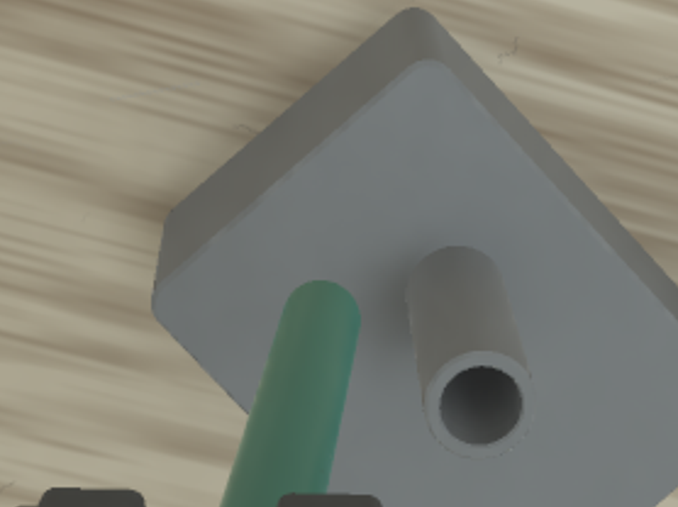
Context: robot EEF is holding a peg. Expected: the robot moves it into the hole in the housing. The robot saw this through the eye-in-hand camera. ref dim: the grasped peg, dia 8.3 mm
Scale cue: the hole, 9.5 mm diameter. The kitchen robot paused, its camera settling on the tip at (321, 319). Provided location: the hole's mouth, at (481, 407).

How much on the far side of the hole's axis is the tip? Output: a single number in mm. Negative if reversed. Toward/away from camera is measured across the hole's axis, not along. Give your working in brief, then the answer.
Tip at (321, 319), hole at (481, 407)
Gap along the axis ≈ 11.3 mm
Pushed straight in, it lands at (319, 265)
Its miss has a component of 166.5 px towards the camera
Scale that way ≈ 8.37 px/mm
Offset = 166.5 / 8.37 = 19.9 mm
Final answer: -19.9
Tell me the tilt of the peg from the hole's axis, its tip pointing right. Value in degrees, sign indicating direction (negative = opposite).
+7
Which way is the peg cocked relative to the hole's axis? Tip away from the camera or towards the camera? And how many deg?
6° away
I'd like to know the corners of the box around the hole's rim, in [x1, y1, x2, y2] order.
[439, 367, 522, 446]
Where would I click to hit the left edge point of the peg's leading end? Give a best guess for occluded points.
(282, 323)
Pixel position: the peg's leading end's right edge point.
(360, 315)
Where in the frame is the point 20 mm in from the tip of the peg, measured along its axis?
(295, 418)
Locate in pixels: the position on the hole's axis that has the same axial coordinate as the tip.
(495, 470)
